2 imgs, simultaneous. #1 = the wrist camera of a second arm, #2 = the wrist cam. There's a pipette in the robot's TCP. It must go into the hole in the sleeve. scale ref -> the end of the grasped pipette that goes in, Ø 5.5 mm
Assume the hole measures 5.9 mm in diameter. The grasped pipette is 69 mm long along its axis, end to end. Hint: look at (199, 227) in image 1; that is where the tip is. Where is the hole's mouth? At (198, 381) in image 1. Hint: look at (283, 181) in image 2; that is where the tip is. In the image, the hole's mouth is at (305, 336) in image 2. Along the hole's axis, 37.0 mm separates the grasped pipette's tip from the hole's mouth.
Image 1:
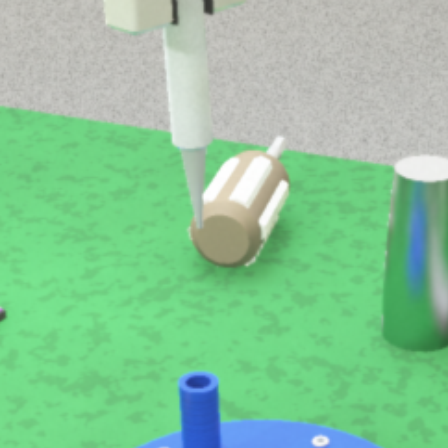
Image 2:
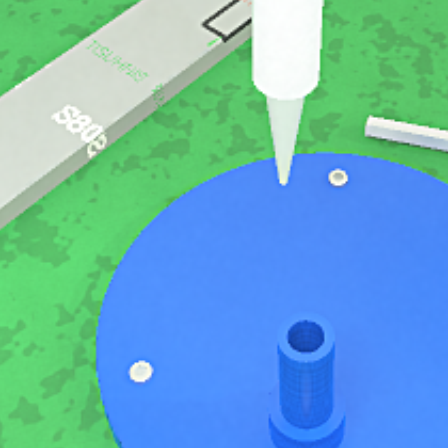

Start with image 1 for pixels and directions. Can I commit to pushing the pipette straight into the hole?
No. Shift the pipette 2.0 mm left and 1.9 mm toward the camera. Then guide it straight in.
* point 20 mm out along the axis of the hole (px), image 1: (194, 303)
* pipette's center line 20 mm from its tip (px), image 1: (192, 139)
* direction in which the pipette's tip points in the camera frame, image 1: [0.01, 0.85, 0.53]
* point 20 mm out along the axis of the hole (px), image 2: (304, 257)
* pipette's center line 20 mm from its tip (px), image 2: (285, 75)
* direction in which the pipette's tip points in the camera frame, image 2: [-0.02, 0.76, 0.65]
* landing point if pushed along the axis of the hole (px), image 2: (288, 337)
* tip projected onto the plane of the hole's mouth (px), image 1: (207, 377)
